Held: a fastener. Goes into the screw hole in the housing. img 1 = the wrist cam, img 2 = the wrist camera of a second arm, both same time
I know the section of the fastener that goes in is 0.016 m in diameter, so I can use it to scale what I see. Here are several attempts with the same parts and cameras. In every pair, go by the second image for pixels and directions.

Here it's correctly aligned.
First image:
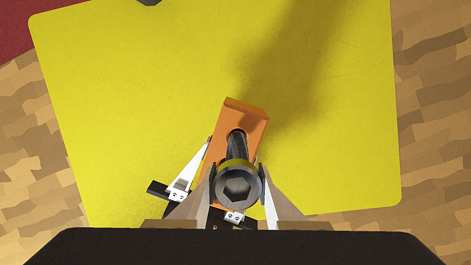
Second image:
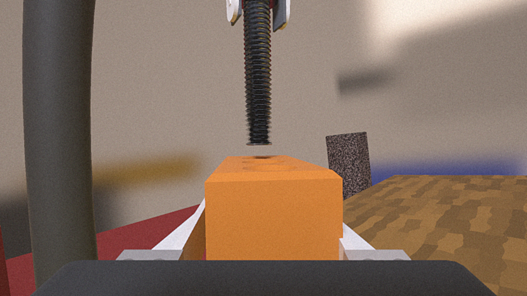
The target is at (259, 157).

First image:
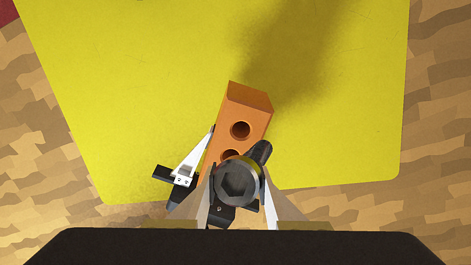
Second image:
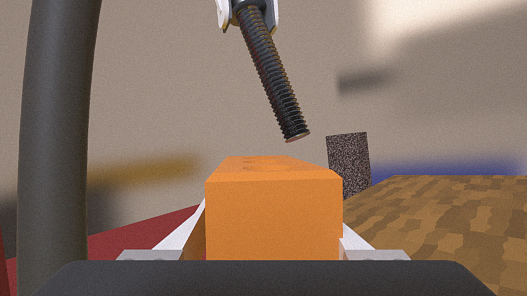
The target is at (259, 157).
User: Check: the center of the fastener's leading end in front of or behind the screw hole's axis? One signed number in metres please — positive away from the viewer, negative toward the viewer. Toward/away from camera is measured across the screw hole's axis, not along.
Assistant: -0.0017
